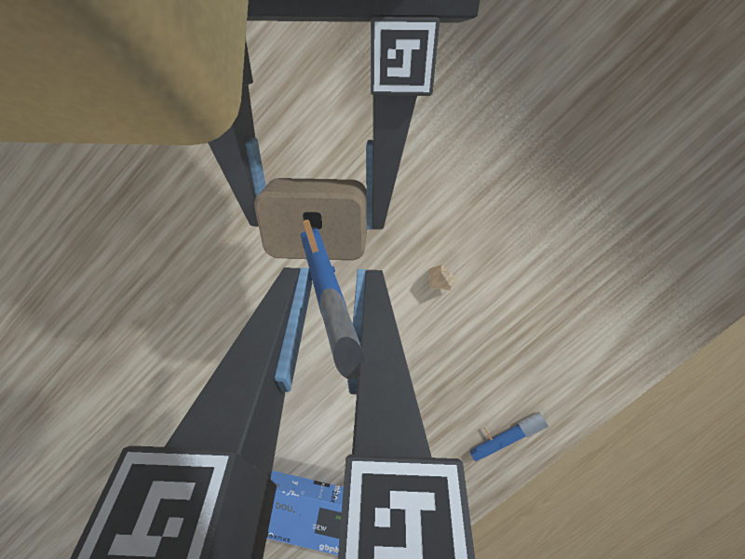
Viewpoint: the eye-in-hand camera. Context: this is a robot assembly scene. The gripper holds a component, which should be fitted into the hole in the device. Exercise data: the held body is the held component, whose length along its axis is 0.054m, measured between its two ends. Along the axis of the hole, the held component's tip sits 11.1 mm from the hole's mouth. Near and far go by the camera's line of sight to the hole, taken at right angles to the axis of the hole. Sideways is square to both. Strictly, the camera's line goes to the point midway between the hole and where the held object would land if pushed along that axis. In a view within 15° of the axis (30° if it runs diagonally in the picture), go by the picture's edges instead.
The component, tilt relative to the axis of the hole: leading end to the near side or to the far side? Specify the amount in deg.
Far side, 9 degrees

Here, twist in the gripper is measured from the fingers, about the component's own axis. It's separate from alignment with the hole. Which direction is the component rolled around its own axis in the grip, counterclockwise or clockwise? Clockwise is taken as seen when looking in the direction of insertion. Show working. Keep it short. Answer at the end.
Across its leading end, its midline runs from (302, 240) to (320, 235)
Square in the fingers, that would run from (301, 239) to (320, 237)
So it's rolled about 10° counterclockwise
Final answer: Counterclockwise

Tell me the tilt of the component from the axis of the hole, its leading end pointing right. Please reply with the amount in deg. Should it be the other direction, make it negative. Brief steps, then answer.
Leading end at (311, 238)
50 mm back along its center line: (345, 346)
If it were straight, that would be at (263, 357)
The difference has a component of 70.0 px right
At about 5.08 px/mm, that's 70.0 / 5.08 = 13.8 mm
Its rear end leans asin(13.8 / 50) = 16° that way, so its leading end points left
Final answer: -16

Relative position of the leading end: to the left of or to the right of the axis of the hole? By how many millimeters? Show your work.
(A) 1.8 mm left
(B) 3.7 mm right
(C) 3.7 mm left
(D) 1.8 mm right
Leading end at (311, 238), hole at (312, 220)
Gap along the axis ≈ 11.1 mm
Pushed straight in, it lands at (317, 223)
Its miss has a component of 5.2 px right
Scale that way ≈ 2.97 px/mm
Offset = 5.2 / 2.97 = 1.8 mm
Final answer: D

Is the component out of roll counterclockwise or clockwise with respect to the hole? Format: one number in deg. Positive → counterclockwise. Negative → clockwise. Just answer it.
10

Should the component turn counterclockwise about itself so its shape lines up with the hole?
No

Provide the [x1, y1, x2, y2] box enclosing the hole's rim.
[302, 211, 322, 229]

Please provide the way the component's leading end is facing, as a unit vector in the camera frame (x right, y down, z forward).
[-0.28, -0.53, 0.80]

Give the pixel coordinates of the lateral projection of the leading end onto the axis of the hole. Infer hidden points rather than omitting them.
(306, 235)
